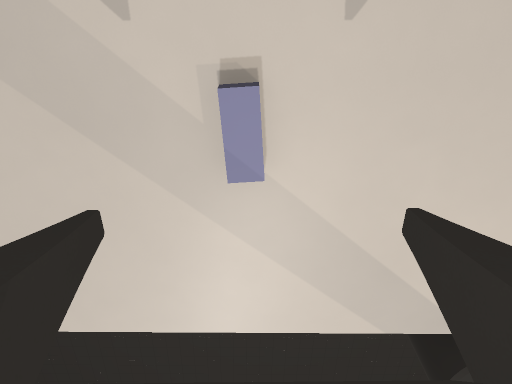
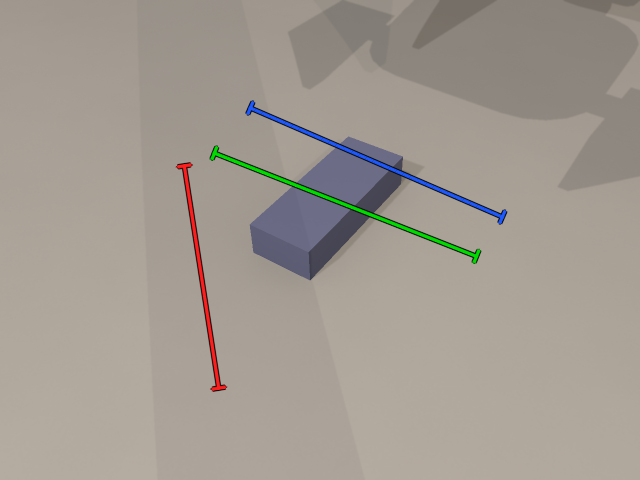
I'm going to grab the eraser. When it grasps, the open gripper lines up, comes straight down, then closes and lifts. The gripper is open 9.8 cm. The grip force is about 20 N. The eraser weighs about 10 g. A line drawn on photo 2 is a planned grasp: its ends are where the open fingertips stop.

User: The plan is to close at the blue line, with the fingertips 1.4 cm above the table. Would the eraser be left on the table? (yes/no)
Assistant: yes
